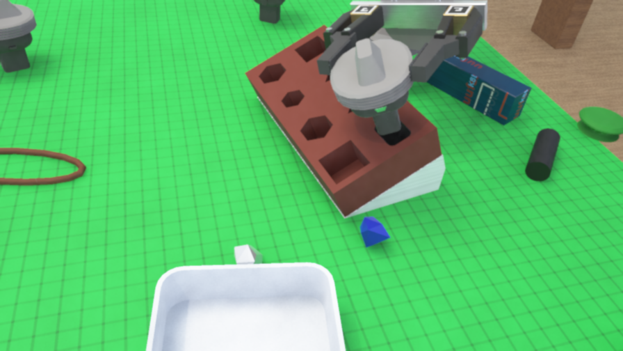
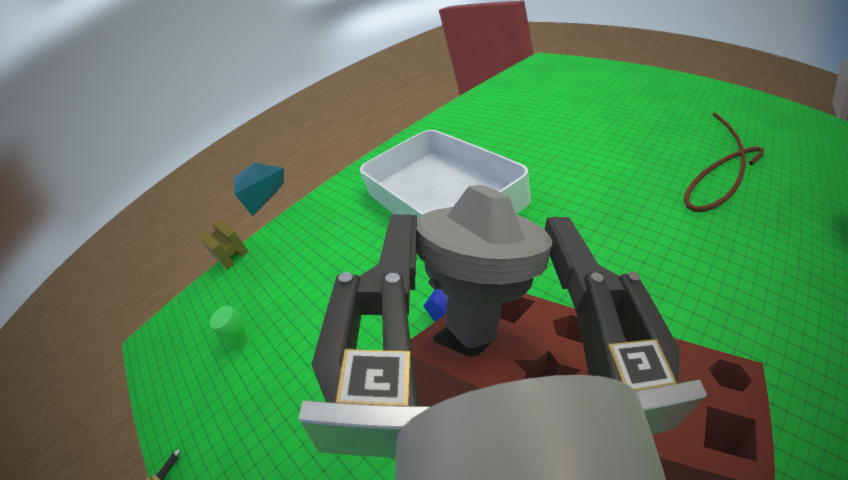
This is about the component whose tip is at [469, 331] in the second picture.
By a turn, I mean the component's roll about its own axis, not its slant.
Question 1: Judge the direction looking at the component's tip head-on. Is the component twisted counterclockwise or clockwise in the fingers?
clockwise
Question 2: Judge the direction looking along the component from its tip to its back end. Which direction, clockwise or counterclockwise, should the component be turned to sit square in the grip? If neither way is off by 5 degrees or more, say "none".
counterclockwise
